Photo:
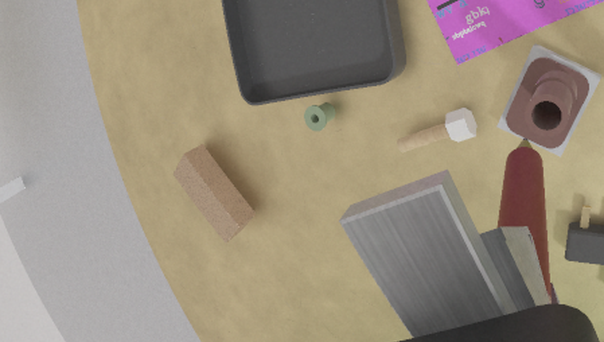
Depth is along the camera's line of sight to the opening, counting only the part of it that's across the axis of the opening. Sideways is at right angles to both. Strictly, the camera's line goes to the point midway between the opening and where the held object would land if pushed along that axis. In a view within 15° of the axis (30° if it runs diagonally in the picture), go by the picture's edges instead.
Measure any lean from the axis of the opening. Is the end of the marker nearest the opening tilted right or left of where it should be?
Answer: left
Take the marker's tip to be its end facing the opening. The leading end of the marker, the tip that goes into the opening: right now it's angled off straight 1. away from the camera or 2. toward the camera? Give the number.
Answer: 1
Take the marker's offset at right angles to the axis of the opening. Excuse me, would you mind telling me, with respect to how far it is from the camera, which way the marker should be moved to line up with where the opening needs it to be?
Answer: Nearer the camera
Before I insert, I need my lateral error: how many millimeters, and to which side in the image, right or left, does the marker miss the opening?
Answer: 5.4 mm, left
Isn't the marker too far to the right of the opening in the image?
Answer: No
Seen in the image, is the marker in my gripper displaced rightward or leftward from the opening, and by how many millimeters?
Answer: Leftward, 5.4 mm
